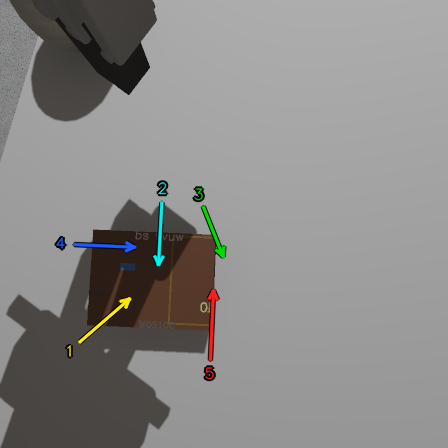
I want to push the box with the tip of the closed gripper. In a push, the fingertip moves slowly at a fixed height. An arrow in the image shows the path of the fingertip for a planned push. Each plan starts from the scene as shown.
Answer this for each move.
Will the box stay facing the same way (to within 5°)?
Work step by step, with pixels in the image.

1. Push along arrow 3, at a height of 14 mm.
Center of mass: [156, 276]
Path: [203, 207] to [223, 256]
Looking along the push, its line passes 51 mm left of the center of mass.
Pushing on the left turns it clockwise.
Answer: No

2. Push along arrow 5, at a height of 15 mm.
Center of mass: [156, 276]
Path: [210, 359] to [213, 290]
Looking along the push, its line passes 42 mm right of the center of mass.
Pushing on the right turns it counterclockwise.
Answer: No
